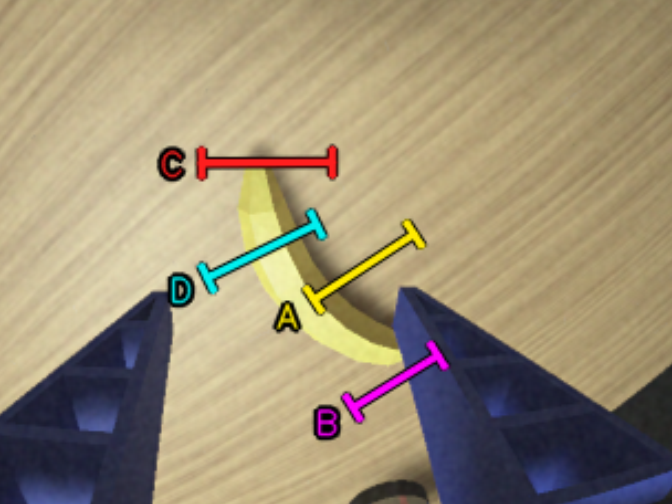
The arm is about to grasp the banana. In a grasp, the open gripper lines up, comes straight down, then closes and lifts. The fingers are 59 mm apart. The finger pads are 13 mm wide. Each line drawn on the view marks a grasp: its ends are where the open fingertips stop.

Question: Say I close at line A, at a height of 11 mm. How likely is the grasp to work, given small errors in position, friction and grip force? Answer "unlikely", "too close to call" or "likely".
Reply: unlikely
